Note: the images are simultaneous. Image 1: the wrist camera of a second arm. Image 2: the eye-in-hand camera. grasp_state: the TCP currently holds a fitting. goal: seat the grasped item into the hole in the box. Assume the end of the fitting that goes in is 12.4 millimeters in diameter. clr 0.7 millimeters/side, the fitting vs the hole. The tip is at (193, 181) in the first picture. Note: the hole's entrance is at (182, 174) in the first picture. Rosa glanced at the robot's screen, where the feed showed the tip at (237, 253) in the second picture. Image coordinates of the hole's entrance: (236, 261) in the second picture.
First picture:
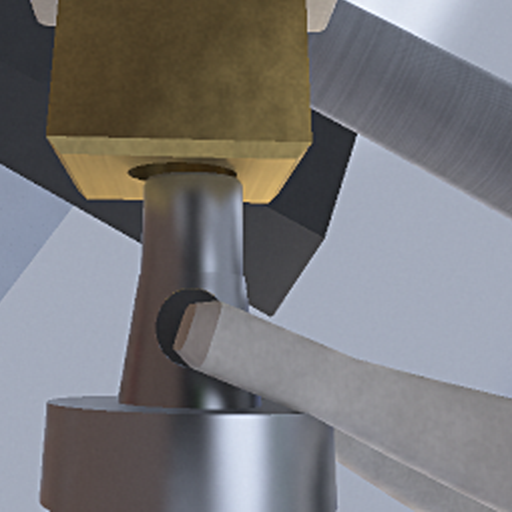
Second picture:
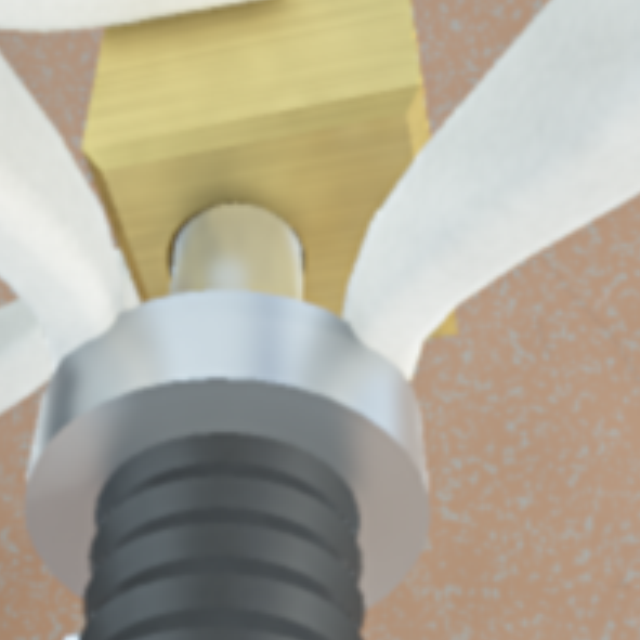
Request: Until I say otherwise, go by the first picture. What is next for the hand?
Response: Shift the fitting 1.4 mm left and 0.6 mm towards the camera. Then guide it straight in.
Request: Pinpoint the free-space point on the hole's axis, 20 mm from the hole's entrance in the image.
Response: (178, 346)
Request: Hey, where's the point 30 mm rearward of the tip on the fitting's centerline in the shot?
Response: (188, 450)
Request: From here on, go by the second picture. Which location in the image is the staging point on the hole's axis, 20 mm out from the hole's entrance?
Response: (230, 402)
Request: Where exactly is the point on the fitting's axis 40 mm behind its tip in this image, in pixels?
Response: (225, 577)
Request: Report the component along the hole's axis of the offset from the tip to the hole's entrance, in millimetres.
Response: 0.8 mm
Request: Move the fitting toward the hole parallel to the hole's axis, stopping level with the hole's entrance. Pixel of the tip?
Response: (238, 249)
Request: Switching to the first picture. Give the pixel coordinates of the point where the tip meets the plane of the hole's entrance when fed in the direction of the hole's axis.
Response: (193, 175)
